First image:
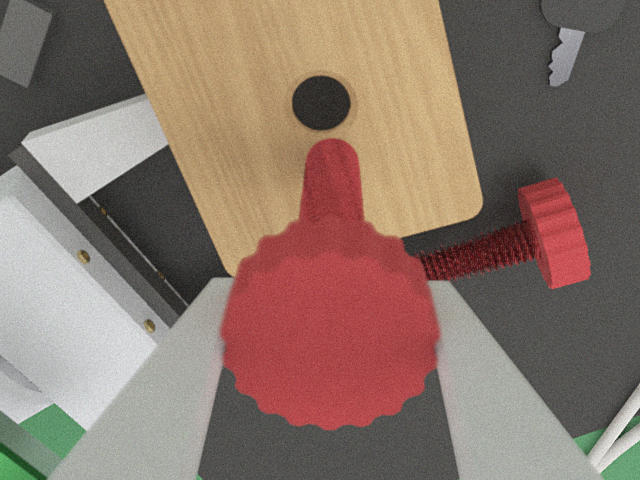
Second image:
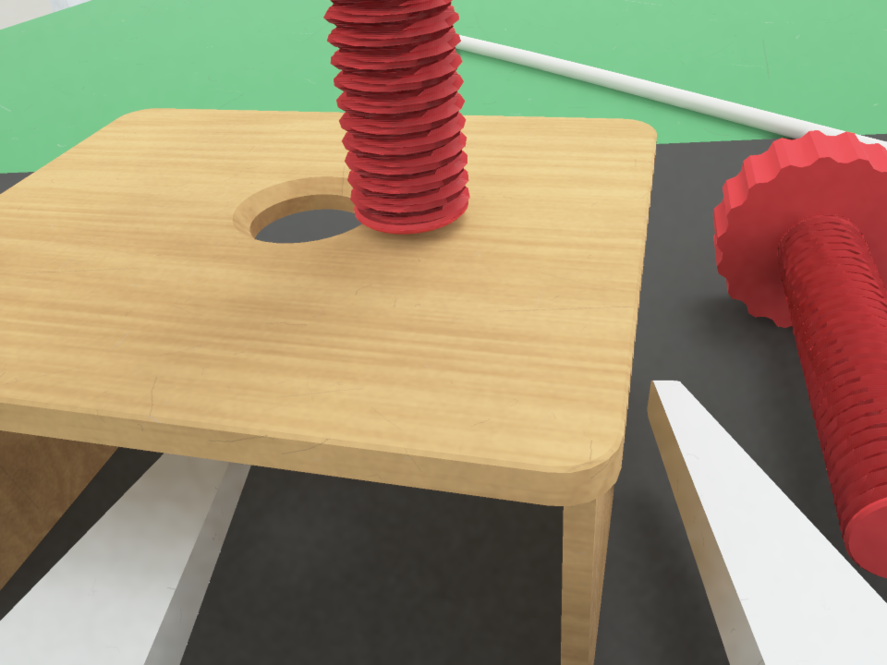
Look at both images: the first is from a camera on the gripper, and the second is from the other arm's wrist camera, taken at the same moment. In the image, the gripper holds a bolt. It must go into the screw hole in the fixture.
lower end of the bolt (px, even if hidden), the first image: (332, 162)
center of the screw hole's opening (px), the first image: (320, 107)
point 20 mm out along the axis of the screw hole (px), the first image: (319, 130)
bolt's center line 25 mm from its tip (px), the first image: (331, 198)
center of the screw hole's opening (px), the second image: (306, 207)
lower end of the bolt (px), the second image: (411, 208)
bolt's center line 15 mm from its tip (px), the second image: (400, 99)
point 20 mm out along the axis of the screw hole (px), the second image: (280, 66)
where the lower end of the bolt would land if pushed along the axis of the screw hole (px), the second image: (412, 219)
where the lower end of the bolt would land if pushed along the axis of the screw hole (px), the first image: (332, 160)
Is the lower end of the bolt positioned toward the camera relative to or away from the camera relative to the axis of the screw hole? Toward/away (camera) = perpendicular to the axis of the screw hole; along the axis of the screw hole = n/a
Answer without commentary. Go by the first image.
away
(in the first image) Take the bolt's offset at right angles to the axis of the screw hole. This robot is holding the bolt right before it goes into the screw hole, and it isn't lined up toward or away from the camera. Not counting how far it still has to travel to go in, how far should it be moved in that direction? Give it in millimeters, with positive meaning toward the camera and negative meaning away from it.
+15.8 mm
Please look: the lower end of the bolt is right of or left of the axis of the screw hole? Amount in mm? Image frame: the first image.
3.8 mm right
